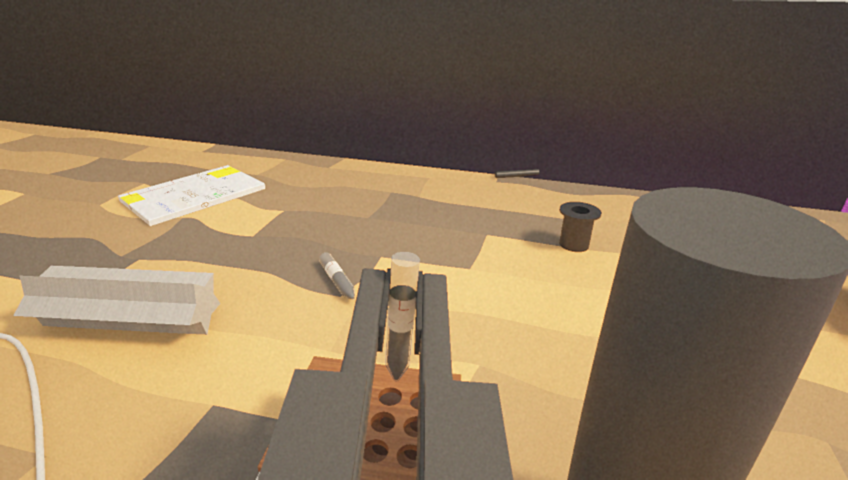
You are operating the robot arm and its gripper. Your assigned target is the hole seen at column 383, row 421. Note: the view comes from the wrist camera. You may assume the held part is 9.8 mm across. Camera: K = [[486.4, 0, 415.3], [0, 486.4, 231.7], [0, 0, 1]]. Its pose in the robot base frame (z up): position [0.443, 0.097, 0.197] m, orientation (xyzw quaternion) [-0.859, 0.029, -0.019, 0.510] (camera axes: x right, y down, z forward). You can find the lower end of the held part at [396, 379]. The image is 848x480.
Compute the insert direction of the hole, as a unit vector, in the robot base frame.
[0.00, 0.00, -1.00]
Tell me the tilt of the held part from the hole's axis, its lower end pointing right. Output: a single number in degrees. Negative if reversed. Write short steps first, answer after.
Lower end at [396, 379]
50 mm back along its center line: [404, 275]
If it were straight, that would be at [393, 275]
The difference has a component of 10.5 px right
At about 2.85 px/mm, that's 10.5 / 2.85 = 3.7 mm
Its rear end leans asin(3.7 / 50) = 4° that way, so its lower end points left
Answer: -4
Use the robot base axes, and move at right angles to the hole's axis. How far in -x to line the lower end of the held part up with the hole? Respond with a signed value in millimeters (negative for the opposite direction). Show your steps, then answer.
Move right ≈ -5.9 mm, along [1.00, 0.00, 0.00]
Move away from the camera ≈ -3.2 mm, along [0.00, 1.00, 0.00]
x: -5.9 × 1.0 + -3.2 × 0.0 = -5.9 mm
Answer: 5.9
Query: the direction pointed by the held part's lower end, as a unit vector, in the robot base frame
[-0.07, 0.01, -1.00]
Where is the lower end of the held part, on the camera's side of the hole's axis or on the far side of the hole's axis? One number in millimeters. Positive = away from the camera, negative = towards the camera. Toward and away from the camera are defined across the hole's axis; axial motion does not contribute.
3.2
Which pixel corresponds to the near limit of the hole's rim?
[383, 432]
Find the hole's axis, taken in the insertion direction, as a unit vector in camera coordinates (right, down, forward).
[0.00, 0.88, 0.48]
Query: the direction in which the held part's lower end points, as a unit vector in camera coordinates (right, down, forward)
[-0.08, 0.87, 0.48]
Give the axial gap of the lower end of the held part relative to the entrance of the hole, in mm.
20.2 mm
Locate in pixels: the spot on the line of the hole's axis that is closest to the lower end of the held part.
[381, 386]
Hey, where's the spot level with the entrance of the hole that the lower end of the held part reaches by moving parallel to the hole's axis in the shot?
[396, 414]
